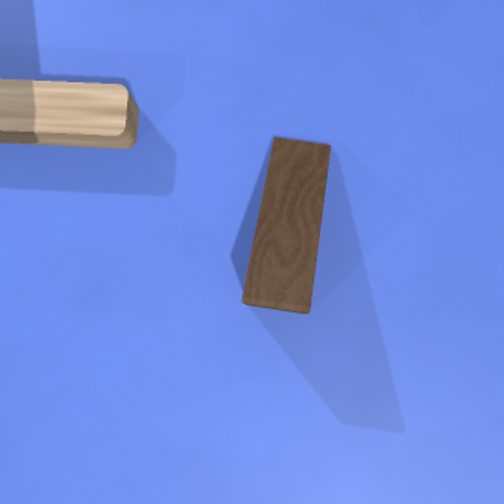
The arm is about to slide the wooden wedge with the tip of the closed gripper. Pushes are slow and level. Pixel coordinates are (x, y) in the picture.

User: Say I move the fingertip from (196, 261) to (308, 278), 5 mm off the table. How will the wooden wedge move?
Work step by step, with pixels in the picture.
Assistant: In the picture, it goes mostly right.
The center of mass is at (286, 245).
The push's line passes below the center of mass.
Pushing right, below the center of mass, turns it counterclockwise.
Answer: It slides, and turns counterclockwise by about 30° (seen from above).
